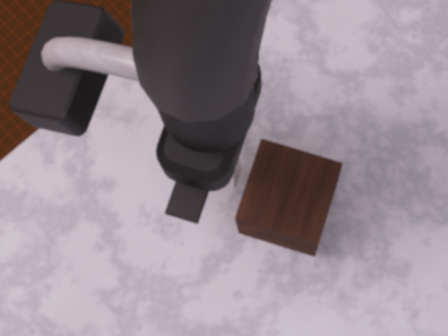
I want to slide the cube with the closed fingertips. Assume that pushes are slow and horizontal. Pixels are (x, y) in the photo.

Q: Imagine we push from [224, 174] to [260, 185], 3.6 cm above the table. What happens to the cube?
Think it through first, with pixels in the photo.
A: In the photo, it goes mostly right.
The center of mass is at [288, 199]. Projected to the push's height, it's at [289, 195].
The push's line passes through the center of mass.
Pushing right, through the center of mass, slides it with almost no turn.
Answer: It slides along with almost no turn.
